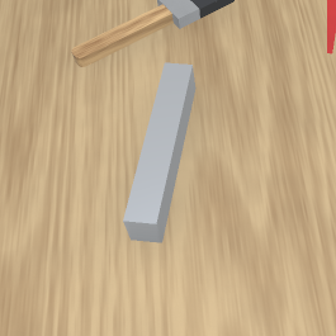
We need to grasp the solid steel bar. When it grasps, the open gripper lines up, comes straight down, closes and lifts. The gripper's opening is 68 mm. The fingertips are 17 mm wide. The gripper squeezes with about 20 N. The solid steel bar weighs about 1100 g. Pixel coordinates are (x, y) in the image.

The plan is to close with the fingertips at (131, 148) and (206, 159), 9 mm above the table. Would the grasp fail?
No.
